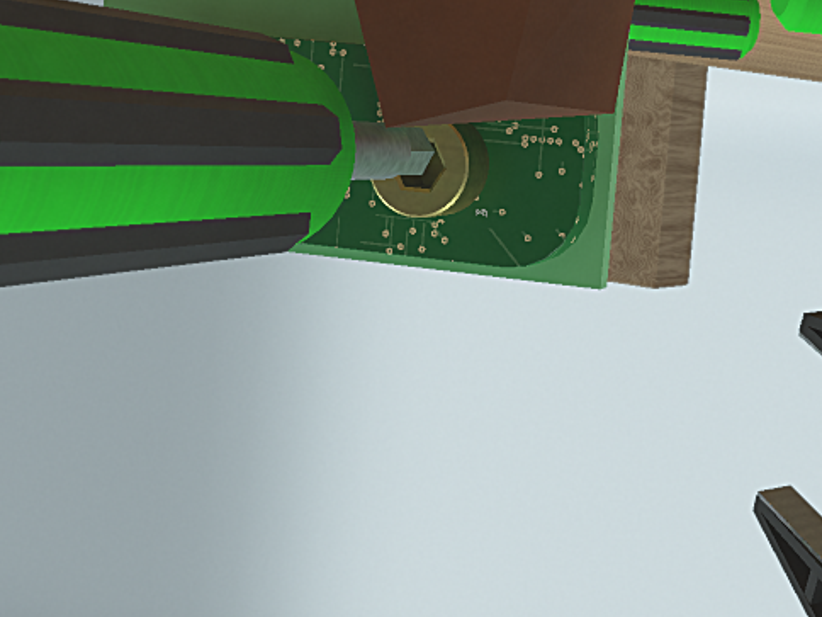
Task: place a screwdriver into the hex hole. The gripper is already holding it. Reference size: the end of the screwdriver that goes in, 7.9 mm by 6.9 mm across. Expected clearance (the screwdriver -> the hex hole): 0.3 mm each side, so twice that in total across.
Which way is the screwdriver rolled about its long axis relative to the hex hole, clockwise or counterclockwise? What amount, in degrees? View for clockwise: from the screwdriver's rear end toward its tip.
counterclockwise, 5 deg
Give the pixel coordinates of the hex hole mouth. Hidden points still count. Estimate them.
(417, 164)
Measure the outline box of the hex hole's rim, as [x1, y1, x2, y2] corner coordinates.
[393, 140, 441, 188]
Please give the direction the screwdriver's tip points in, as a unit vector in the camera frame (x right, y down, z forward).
[0.26, 0.02, 0.96]
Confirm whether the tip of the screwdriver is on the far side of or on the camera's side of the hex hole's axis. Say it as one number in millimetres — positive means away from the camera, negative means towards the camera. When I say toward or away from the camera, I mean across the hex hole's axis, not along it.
-6.6
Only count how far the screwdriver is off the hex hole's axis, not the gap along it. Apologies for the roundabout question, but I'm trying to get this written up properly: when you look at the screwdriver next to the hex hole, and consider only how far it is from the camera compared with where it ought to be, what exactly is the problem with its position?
It's too close to the camera
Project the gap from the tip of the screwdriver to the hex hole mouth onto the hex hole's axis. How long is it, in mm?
19.9 mm
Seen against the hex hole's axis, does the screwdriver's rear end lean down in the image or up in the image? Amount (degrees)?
up, 1 deg
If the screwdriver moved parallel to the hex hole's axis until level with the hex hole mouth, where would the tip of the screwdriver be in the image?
(456, 150)
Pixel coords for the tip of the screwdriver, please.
(410, 151)
